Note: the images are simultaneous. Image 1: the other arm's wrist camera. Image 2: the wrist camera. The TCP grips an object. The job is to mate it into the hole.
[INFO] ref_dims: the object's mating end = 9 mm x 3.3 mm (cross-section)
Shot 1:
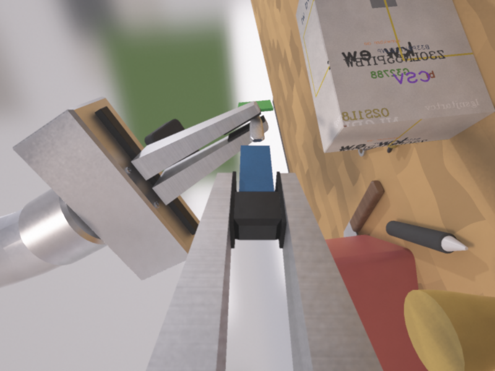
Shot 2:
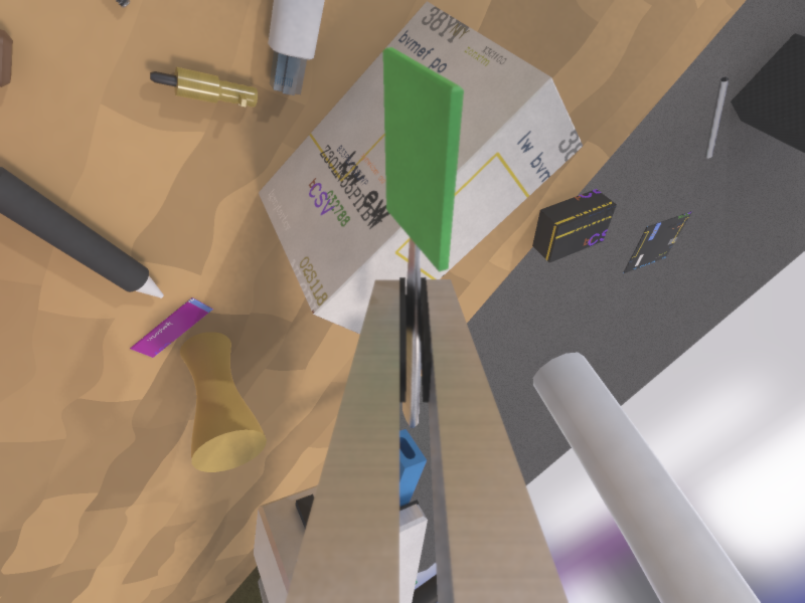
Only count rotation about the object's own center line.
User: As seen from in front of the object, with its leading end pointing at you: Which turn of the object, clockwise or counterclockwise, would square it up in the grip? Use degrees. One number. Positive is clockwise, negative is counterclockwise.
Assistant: -24
